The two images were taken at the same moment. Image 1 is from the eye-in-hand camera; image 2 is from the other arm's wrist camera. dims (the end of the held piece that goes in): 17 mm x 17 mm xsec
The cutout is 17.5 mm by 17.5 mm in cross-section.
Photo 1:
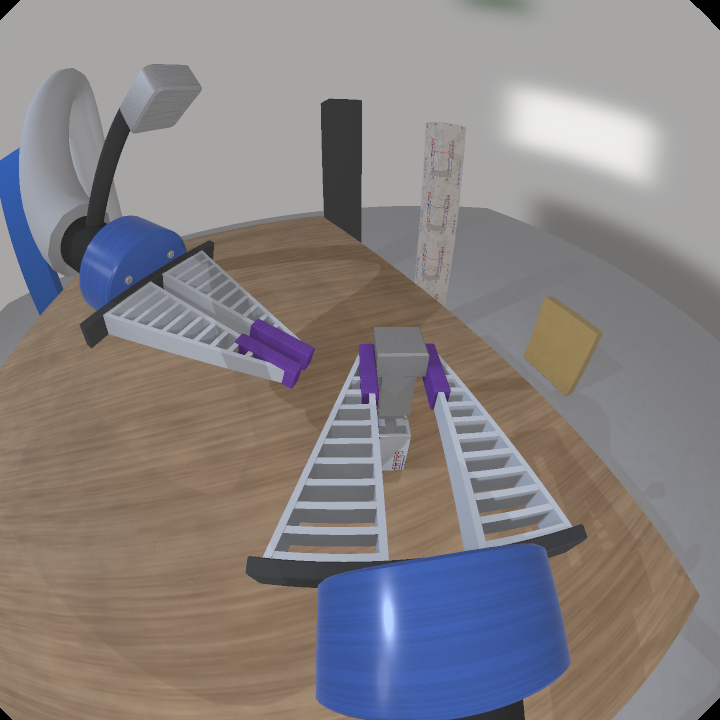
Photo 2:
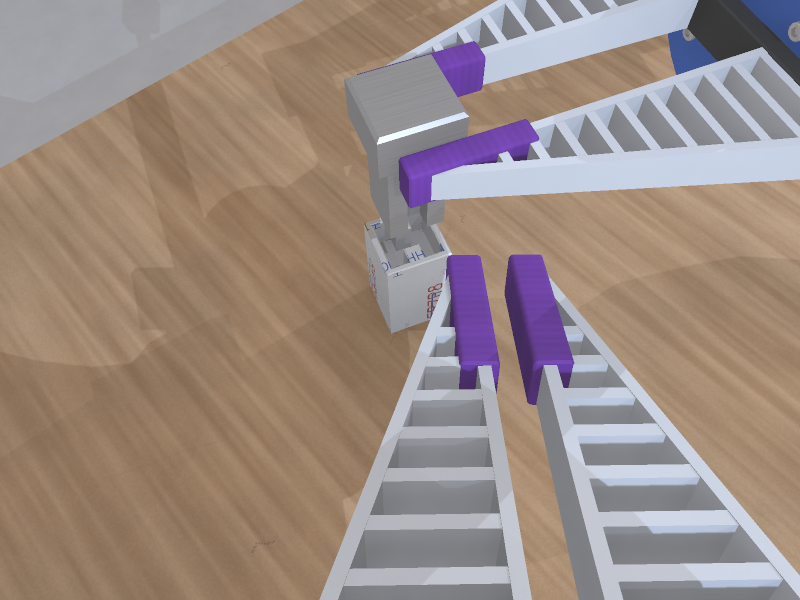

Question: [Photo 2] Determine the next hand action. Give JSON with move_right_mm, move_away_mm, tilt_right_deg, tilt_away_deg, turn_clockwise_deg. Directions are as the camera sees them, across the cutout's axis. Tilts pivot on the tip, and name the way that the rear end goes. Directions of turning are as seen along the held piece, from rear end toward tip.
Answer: {"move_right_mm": 0.0, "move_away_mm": 0.1, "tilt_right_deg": 0, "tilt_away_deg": 0, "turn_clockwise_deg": 0}
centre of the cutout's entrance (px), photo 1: (390, 421)
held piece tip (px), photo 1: (392, 404)
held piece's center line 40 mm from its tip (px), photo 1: (399, 348)
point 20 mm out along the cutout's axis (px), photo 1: (393, 399)
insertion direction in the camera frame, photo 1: [0.00, 0.77, 0.64]
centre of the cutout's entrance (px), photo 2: (407, 237)
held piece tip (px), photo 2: (406, 208)
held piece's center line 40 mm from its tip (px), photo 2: (405, 110)
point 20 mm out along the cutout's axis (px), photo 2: (406, 198)
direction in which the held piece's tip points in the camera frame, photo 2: [0.02, 0.50, 0.87]
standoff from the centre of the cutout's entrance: 15.3 mm
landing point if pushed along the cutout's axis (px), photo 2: (407, 237)
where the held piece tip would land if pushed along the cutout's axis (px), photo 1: (390, 421)
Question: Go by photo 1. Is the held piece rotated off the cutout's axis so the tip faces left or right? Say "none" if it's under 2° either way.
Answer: none
